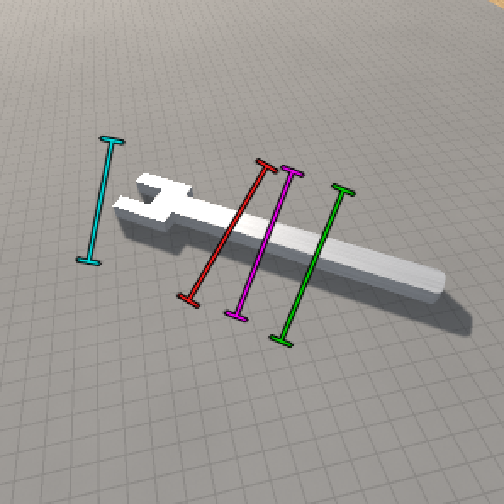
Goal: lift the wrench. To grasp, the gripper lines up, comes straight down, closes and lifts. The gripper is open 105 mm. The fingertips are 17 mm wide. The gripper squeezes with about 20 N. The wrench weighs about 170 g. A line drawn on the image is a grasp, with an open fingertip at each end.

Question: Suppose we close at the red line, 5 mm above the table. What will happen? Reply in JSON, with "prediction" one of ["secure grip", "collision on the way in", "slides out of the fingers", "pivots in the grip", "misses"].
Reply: {"prediction": "secure grip"}
